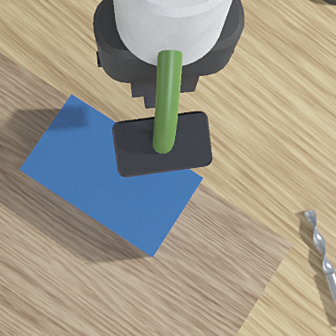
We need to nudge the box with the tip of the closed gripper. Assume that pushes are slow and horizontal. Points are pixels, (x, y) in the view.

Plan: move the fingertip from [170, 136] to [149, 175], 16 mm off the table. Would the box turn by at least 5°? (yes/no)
yes

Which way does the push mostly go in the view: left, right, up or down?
down
